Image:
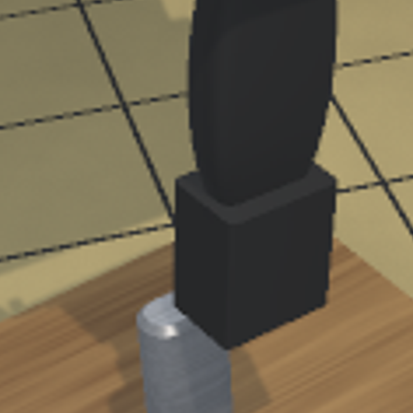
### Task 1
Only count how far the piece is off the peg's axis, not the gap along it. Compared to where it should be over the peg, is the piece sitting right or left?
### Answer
right

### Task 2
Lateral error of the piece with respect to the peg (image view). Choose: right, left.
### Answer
Right

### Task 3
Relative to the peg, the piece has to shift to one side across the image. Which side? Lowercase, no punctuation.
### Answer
left

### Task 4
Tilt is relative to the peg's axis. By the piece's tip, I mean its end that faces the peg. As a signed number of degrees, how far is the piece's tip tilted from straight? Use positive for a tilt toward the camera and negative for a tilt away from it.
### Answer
+2°

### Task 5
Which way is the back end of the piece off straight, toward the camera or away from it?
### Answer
Away from the camera, by 2°.

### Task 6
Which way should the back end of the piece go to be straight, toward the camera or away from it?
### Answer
Toward the camera, by 2°.

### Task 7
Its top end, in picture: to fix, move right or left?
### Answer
left

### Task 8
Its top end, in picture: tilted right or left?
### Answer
right

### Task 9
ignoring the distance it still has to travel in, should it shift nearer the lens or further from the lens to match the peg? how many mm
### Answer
further from the lens, 5.9 mm

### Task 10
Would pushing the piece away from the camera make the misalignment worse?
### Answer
No

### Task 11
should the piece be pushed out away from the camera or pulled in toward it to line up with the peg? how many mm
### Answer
pushed out away from the camera, 5.9 mm
